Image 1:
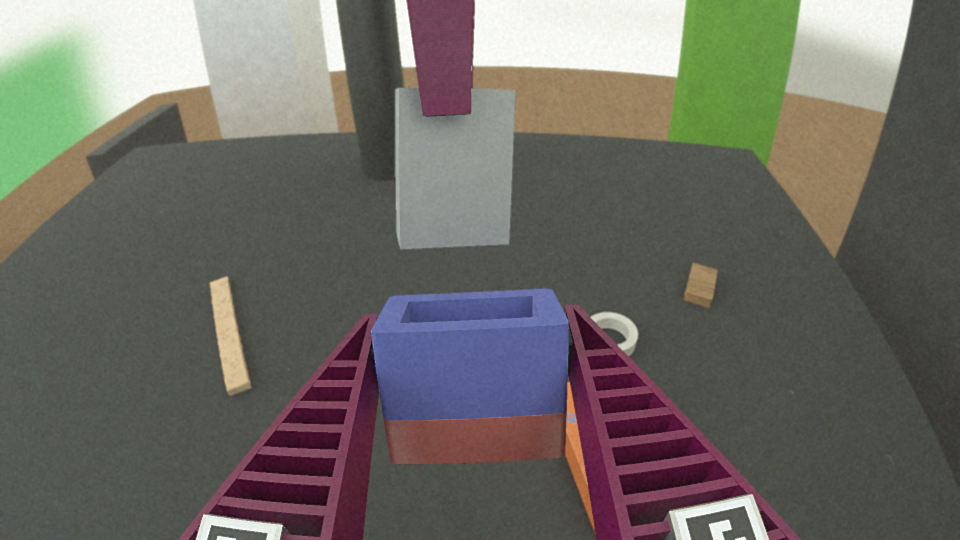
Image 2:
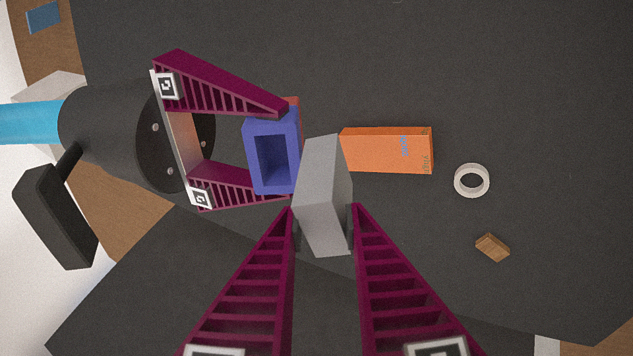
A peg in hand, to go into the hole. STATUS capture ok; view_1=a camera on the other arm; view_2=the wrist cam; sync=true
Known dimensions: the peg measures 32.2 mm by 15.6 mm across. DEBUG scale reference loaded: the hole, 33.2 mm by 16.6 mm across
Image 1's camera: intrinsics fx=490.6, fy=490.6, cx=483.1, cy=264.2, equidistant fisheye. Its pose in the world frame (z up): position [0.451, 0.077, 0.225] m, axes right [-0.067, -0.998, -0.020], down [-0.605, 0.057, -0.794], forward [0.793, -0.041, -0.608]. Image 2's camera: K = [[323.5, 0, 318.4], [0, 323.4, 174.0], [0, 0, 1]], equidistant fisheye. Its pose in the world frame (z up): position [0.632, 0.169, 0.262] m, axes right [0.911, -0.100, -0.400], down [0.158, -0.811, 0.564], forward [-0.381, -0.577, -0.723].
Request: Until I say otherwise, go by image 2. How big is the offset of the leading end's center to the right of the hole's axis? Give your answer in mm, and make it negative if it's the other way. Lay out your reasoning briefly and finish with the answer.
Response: Leading end at (330, 162), hole at (273, 161)
Gap along the axis ≈ 12.3 mm
Pushed straight in, it lands at (329, 149)
Its miss has a component of 55.1 px right
Scale that way ≈ 1.87 px/mm
Offset = 55.1 / 1.87 = 29.5 mm
=> +29.5
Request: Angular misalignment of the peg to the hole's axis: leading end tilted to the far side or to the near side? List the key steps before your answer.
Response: Leading end at (330, 162)
30 mm back along its center line: (325, 205)
If it were straight, that would be at (332, 201)
The difference has a component of 4.6 px to the far side
At about 1.8 px/mm, that's 4.6 / 1.8 = 2.6 mm
Its tail end leans asin(2.6 / 30) = 5° that way, so its leading end points to the near side
=> near side
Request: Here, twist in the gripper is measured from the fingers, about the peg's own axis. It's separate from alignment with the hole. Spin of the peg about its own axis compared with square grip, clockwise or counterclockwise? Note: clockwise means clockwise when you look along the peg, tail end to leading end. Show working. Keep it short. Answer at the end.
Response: Across its leading end, its midline runs from (315, 165) to (345, 159)
Square in the fingers, that would run from (314, 162) to (346, 162)
So it's rolled about 13° counterclockwise
=> counterclockwise
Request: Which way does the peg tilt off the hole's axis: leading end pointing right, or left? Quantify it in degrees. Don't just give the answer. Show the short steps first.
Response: Leading end at (330, 162)
30 mm back along its center line: (325, 205)
If it were straight, that would be at (332, 201)
The difference has a component of 6.0 px left
At about 2.34 px/mm, that's 6.0 / 2.34 = 2.6 mm
Its tail end leans asin(2.6 / 30) = 5° that way, so its leading end points right
=> right, 5°
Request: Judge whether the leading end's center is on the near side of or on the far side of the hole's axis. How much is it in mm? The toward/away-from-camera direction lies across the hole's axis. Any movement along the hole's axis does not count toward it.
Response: near side, 10.3 mm
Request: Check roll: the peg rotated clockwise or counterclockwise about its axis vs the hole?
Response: counterclockwise
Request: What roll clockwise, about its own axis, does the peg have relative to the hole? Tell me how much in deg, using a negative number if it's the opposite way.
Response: -13
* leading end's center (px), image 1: (451, 239)
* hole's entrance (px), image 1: (469, 308)
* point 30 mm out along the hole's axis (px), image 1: (463, 188)
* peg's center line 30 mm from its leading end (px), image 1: (452, 140)
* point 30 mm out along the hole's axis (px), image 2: (266, 196)
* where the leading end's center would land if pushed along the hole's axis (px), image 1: (453, 277)
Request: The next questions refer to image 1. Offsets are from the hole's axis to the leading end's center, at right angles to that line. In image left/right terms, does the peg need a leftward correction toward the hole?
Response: No
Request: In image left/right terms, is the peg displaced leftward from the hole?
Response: Yes
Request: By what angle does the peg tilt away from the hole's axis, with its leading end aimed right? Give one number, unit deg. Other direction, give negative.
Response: -4
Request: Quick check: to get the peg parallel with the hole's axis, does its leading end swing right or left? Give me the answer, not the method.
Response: right
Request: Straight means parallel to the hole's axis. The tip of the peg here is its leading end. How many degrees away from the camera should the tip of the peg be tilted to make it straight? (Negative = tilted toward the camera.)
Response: -6°
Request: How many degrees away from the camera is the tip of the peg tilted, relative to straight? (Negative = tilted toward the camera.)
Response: 6°
